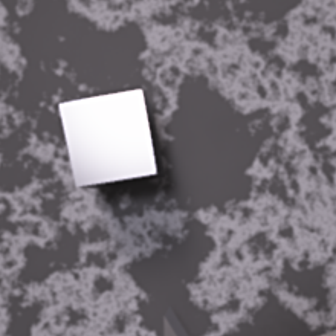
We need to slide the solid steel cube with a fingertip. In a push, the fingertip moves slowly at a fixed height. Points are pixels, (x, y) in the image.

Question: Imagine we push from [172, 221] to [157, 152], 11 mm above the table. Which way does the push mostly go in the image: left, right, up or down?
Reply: up

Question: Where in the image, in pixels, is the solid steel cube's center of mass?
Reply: [116, 143]

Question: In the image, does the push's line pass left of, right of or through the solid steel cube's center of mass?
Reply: Right of it

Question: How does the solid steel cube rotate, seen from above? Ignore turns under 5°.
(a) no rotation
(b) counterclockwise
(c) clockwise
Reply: b
